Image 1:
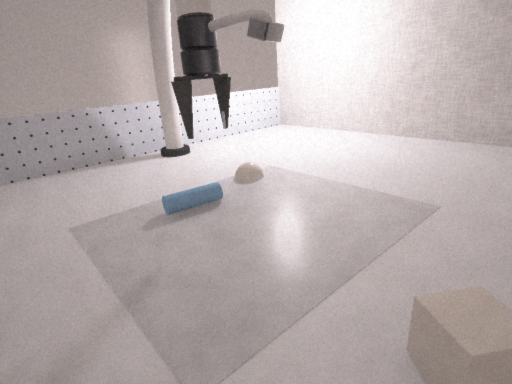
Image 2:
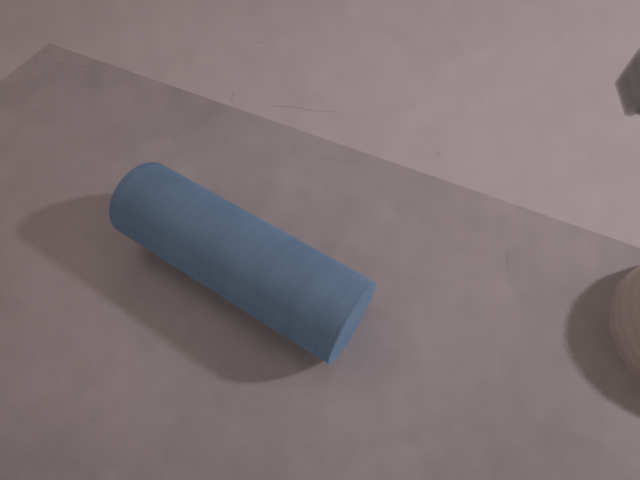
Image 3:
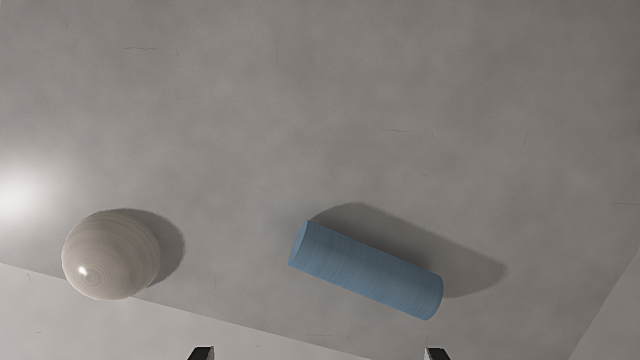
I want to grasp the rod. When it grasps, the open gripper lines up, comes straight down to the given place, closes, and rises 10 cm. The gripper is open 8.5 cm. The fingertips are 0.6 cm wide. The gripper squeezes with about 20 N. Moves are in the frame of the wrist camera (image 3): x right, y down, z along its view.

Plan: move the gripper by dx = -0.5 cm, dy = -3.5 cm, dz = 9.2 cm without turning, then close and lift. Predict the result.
A finger catches its edge, and pushes it aside.

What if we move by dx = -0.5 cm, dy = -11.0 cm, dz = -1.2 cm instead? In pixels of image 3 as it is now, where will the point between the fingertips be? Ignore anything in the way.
(304, 72)

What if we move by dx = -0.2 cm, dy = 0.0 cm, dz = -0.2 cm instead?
(314, 355)
